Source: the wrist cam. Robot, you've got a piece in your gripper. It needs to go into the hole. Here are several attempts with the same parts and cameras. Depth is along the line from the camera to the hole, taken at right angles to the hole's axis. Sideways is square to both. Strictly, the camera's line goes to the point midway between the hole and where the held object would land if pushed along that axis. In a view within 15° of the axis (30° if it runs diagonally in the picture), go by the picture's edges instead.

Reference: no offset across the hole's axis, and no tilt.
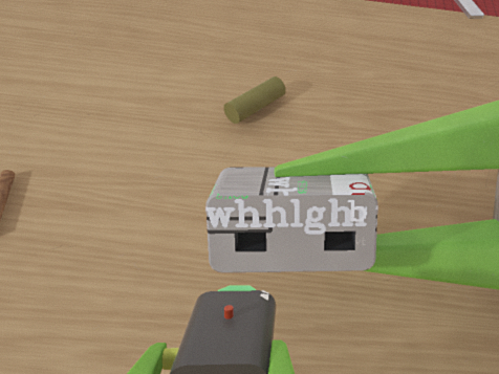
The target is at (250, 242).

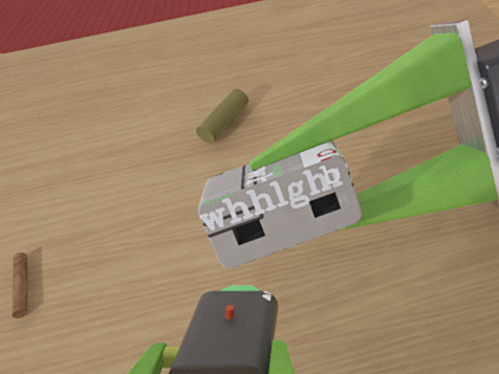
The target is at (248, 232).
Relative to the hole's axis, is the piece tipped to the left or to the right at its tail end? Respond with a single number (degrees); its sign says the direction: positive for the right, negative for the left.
-8
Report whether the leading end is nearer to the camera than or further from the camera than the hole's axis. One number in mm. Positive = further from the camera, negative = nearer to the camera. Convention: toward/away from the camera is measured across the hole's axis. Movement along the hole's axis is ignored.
-3.5
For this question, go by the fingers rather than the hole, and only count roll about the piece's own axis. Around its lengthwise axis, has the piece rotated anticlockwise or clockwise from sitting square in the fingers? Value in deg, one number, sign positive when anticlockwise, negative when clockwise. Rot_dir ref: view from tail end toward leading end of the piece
0
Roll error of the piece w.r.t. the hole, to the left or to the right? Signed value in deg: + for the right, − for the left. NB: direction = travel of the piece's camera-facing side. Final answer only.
+18
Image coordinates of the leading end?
(242, 291)
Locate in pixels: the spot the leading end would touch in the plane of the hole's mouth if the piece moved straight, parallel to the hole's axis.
(245, 224)
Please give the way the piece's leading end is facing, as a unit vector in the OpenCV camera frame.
[-0.01, -0.25, 0.97]
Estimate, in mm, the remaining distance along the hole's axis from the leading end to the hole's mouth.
46.2 mm

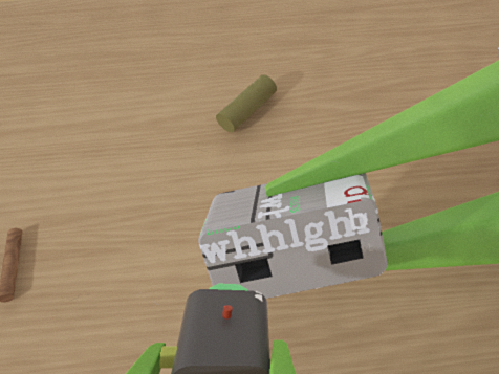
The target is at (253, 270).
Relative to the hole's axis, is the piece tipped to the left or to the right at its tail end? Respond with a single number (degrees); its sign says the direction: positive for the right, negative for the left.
+5
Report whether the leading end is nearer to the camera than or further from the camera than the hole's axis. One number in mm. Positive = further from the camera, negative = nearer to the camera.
-6.1
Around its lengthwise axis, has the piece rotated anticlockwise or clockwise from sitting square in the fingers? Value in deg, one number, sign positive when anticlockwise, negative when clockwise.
-8
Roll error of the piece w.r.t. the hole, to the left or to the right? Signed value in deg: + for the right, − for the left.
+20
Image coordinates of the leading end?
(228, 289)
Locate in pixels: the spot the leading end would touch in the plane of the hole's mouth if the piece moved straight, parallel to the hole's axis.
(236, 252)
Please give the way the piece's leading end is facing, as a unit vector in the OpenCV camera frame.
[-0.16, -0.27, 0.95]
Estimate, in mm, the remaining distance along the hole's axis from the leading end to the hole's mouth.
19.4 mm

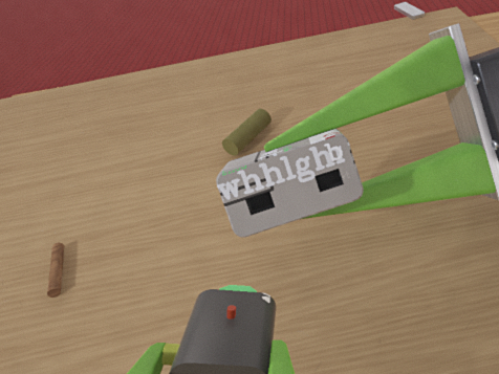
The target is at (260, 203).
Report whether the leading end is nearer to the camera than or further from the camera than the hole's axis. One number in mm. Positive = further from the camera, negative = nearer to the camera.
+9.1
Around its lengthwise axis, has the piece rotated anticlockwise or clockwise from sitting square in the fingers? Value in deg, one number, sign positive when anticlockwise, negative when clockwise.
-6
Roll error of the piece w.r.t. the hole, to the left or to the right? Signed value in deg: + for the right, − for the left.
+24
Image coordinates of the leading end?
(239, 291)
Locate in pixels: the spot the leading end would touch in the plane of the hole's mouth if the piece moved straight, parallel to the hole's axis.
(256, 223)
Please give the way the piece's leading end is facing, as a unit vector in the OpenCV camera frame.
[-0.05, -0.25, 0.97]
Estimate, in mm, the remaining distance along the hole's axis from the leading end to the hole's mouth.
Unclear from nearly end-on: roughly 53 to 75 mm. A side view would settle it.

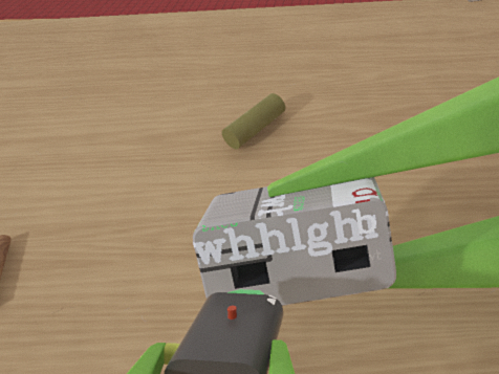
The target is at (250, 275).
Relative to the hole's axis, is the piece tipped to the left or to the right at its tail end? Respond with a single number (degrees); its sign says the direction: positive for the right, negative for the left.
-6
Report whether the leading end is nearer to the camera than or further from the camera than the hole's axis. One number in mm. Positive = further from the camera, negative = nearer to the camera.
+2.0
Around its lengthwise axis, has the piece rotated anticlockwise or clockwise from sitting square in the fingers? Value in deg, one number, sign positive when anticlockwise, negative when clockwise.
0
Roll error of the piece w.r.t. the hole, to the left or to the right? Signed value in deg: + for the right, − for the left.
+10
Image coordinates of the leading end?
(250, 295)
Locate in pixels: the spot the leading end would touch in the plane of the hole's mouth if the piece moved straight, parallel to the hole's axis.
(253, 281)
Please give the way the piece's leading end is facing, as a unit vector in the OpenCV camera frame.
[0.08, -0.19, 0.98]
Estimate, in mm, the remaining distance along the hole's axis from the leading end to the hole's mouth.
7.6 mm

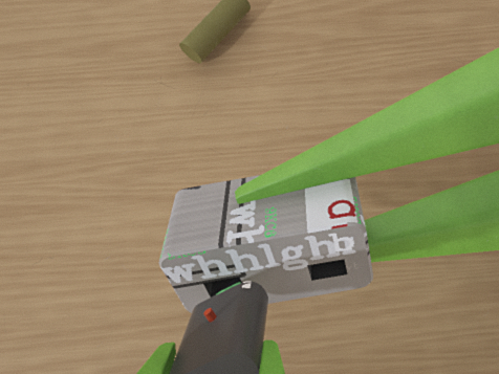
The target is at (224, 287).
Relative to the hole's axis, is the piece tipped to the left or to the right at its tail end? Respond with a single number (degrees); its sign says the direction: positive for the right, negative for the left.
-6
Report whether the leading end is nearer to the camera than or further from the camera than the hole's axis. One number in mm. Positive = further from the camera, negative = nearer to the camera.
-3.4
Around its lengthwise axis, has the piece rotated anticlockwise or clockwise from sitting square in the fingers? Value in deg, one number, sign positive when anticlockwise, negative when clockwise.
+28
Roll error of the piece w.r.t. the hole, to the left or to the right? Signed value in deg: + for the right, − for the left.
-17
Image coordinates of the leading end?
(234, 291)
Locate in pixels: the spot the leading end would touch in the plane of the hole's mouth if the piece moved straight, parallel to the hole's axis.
(235, 281)
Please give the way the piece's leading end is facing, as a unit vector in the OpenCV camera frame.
[-0.05, -0.25, 0.97]
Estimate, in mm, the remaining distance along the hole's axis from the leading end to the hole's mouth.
3.5 mm

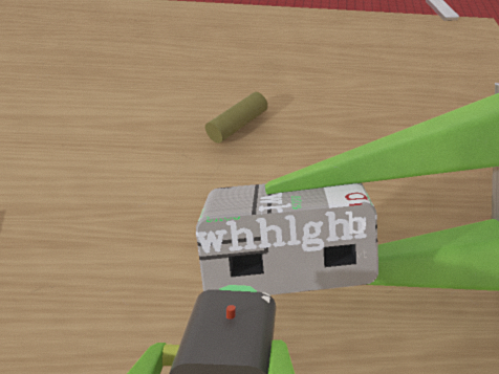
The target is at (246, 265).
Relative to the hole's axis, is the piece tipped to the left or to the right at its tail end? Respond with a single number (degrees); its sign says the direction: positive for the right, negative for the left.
-3
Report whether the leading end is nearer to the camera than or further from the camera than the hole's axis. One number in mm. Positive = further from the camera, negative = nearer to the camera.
-2.2
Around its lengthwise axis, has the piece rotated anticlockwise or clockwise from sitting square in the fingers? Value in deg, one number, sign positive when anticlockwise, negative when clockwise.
-5
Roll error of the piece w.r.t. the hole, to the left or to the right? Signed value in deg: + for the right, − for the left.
+8
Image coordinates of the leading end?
(239, 291)
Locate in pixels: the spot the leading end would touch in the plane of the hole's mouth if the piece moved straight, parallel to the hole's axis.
(243, 259)
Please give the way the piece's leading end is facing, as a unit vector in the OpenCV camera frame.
[-0.05, -0.25, 0.97]
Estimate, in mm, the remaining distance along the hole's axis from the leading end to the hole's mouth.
19.0 mm

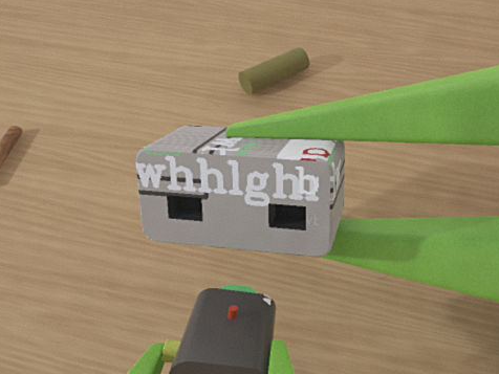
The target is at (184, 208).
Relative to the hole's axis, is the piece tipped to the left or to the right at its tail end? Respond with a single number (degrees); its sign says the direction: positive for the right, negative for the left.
+10
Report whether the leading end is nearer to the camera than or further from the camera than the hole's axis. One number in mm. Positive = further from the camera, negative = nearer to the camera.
+6.3
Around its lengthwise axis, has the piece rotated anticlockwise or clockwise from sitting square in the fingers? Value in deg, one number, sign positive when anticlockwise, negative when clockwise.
-9
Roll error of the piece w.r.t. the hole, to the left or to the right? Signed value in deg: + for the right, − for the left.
+9
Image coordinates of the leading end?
(239, 291)
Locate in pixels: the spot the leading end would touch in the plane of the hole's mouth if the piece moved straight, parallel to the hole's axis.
(246, 278)
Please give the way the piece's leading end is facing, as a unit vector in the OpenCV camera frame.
[-0.05, -0.25, 0.97]
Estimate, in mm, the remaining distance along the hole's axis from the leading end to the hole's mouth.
6.4 mm
